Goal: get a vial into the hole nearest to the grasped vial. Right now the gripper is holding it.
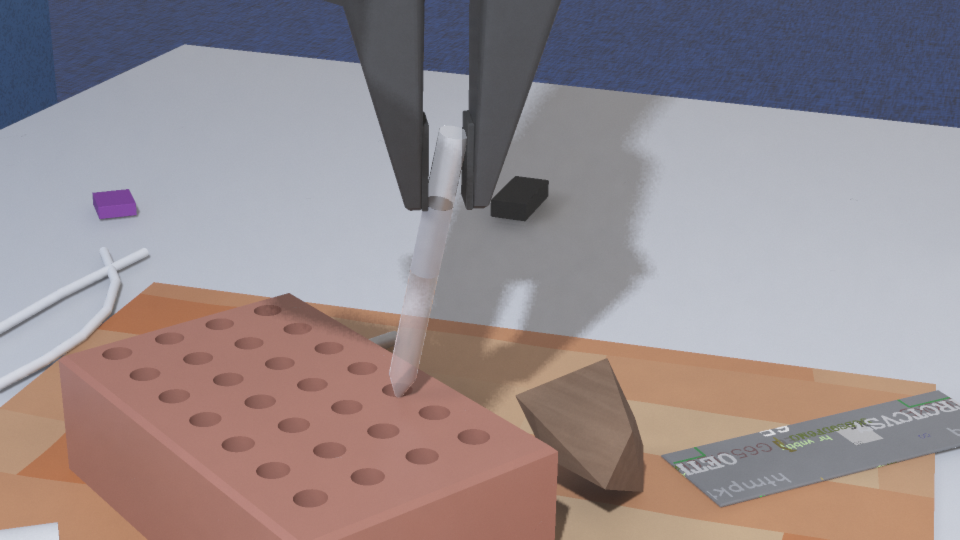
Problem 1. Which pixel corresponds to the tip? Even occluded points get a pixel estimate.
x=398, y=395

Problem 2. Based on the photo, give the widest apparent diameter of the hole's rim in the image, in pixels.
31

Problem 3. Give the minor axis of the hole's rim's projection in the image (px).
14

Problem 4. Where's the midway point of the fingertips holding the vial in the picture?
x=444, y=203

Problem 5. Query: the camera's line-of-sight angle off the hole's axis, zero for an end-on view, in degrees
63.0

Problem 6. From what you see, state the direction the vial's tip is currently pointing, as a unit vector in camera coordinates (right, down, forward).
[-0.20, 0.85, 0.50]

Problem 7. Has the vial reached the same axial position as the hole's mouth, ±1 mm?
Yes

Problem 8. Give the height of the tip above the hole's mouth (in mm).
0.4

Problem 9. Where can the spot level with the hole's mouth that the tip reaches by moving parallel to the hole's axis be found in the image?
x=398, y=396

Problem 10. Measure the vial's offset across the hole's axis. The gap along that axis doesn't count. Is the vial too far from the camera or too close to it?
Too close to the camera, by 5.1 mm.

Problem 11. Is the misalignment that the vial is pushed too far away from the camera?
No

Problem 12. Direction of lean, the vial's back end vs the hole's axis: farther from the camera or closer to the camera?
Closer

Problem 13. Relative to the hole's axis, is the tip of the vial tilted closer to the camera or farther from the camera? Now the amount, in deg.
8.3° farther
